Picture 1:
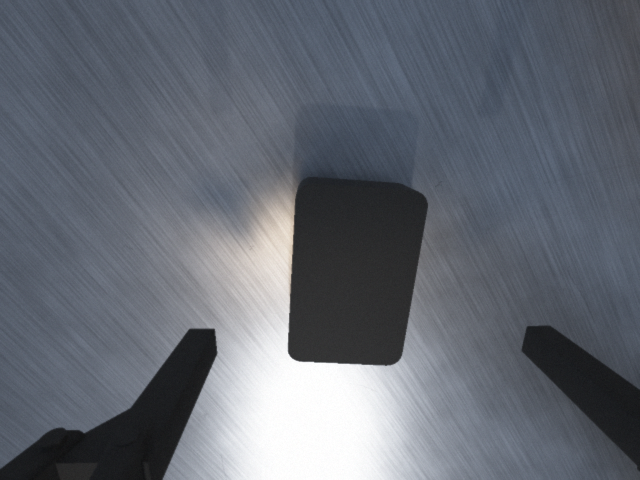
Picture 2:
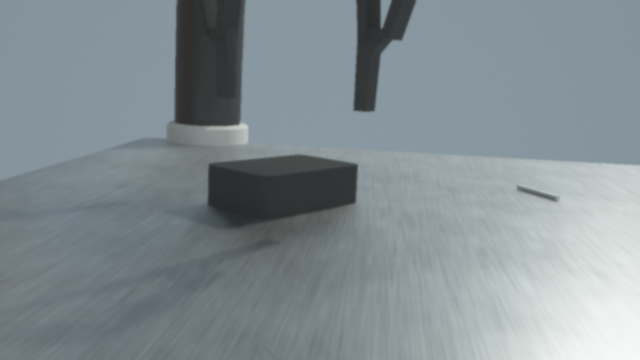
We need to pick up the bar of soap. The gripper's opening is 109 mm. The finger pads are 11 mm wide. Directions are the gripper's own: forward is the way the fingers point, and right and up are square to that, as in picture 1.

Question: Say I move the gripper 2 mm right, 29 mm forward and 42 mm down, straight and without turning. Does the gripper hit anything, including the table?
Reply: No

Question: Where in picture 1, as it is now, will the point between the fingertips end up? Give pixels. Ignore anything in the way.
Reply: (361, 380)
